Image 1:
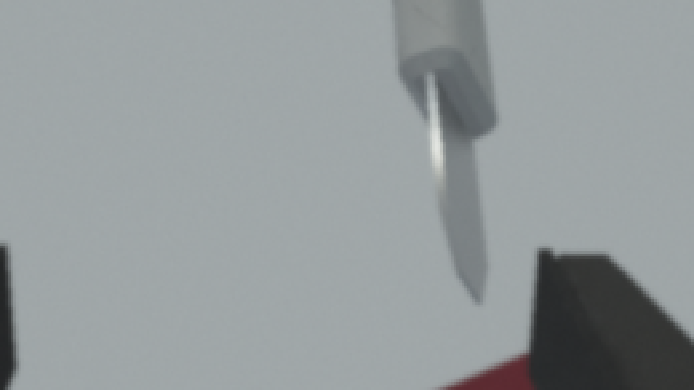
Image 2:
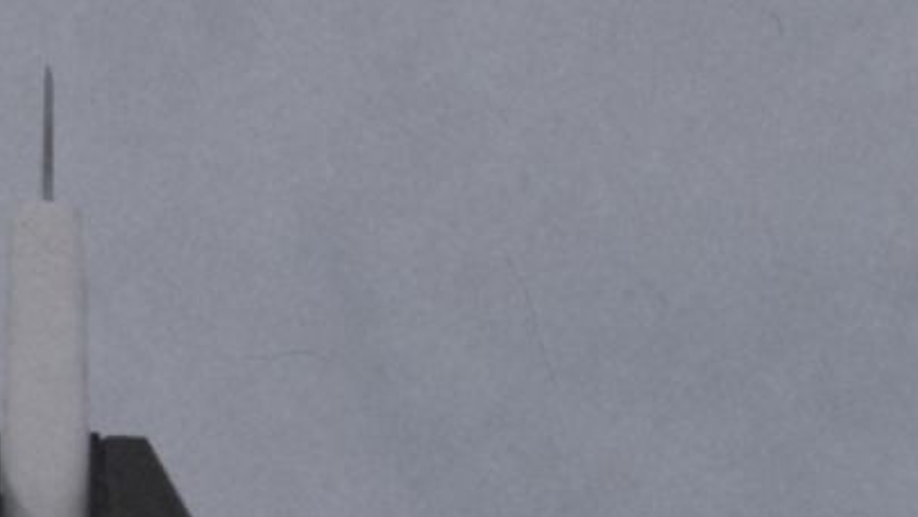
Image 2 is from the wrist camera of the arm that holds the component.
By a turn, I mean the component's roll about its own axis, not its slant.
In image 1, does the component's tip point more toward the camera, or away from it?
toward
